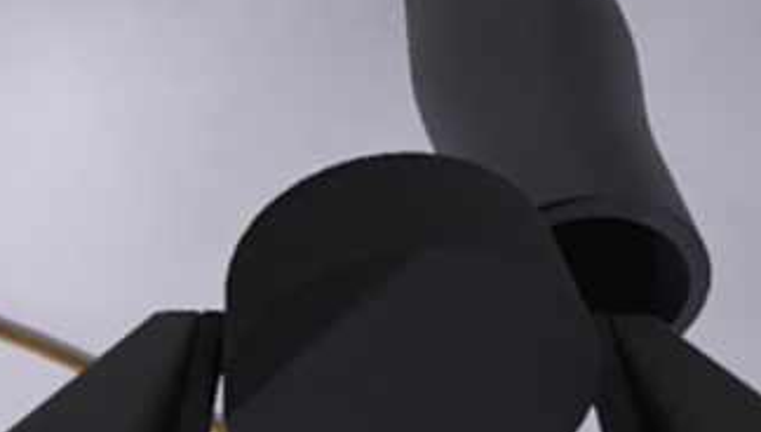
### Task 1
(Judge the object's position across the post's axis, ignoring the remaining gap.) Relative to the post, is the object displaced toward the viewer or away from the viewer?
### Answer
Toward the viewer
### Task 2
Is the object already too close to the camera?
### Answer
Yes
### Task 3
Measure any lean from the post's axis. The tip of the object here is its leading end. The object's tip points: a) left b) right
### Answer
a
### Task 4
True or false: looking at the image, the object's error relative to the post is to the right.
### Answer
False
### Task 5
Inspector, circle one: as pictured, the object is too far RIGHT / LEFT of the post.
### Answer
Left
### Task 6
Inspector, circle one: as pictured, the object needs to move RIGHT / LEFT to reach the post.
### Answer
Right
